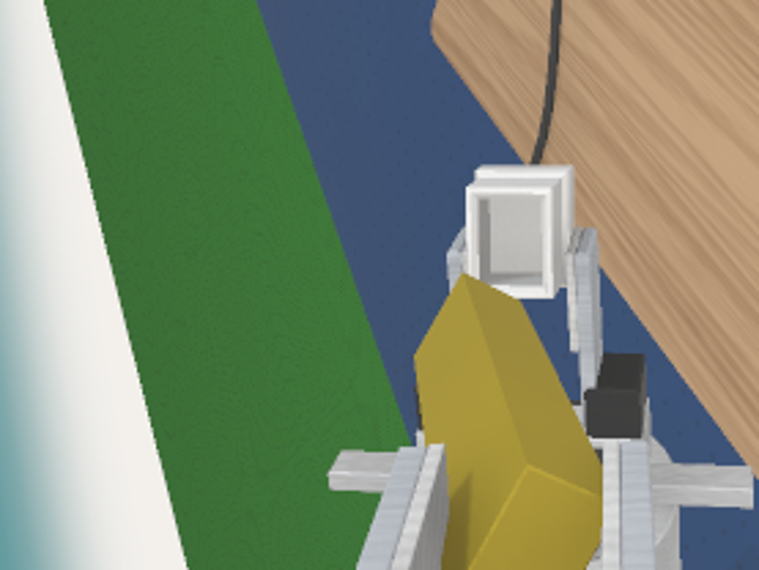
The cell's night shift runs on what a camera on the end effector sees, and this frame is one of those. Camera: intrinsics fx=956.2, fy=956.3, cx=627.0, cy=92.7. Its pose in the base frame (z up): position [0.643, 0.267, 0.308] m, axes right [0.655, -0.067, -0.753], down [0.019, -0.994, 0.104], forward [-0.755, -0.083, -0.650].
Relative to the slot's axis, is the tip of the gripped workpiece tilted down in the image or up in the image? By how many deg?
up, 1°

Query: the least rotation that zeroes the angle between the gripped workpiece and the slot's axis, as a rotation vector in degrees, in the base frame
[-2, -21, 2]

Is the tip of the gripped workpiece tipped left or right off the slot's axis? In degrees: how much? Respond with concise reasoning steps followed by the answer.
Tip at (467, 327)
50 mm back along its center line: (502, 444)
If it were straight, that would be at (374, 442)
The difference has a component of 121.6 px right
At about 6.85 px/mm, that's 121.6 / 6.85 = 17.8 mm
Its back end leans asin(17.8 / 50) = 21° that way, so its tip points left
Answer: left, 21°

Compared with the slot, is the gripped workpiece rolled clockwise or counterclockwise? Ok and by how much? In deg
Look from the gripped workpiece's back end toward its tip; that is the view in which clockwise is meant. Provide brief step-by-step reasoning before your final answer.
Across its tip, its midline runs from (443, 369) to (491, 285)
Matched to the slot, that would run from (468, 373) to (466, 281)
So it's rolled about 31° clockwise
Answer: clockwise, 31°

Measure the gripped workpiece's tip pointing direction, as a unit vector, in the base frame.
[-0.90, 0.04, -0.44]

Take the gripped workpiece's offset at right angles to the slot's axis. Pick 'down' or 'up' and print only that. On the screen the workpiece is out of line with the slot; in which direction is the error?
down

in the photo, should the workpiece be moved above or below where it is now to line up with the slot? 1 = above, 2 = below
1

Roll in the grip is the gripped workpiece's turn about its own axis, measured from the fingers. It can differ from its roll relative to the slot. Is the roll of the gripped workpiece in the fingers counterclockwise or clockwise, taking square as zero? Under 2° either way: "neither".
clockwise

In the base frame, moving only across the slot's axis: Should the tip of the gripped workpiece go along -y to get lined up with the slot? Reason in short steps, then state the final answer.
Move right ≈ 1.1 mm, along [0.73, -0.07, -0.68]
Move down in the image ≈ -8.8 mm, along [-0.04, -1.00, 0.05]
y: 1.1 × -0.07 + -8.8 × -1.0 = 8.7 mm
Answer: no

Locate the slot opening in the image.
(508, 243)

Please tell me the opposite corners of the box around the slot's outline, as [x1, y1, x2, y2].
[476, 199, 541, 288]

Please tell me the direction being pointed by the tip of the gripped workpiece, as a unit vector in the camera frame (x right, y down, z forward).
[-0.26, -0.10, 0.96]

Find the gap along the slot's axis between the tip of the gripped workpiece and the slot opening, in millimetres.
31.9 mm

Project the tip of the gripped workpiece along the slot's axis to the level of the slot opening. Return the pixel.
(504, 281)

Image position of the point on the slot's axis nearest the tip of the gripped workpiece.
(472, 283)
